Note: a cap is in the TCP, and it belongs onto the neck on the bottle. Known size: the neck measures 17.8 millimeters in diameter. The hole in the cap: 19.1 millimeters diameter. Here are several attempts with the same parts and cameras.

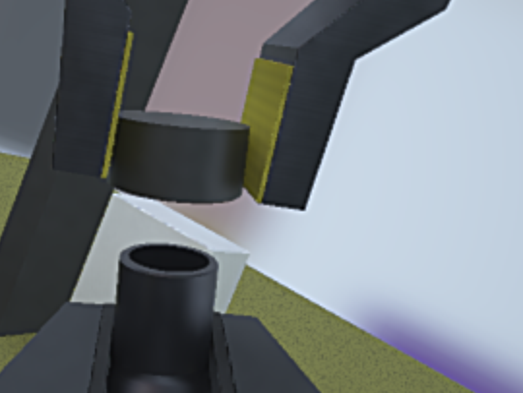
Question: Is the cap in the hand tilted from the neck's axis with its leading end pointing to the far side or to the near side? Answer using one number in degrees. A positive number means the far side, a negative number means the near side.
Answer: 0.0
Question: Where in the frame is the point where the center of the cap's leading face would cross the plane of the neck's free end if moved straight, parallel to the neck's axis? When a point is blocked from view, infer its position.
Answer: (168, 256)

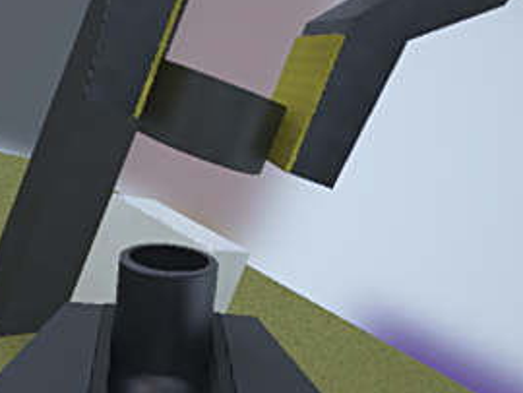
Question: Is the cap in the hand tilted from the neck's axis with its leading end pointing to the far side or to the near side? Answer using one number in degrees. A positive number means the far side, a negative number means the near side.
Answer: -2.1
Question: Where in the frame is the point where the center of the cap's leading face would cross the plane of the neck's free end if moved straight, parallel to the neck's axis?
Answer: (182, 264)
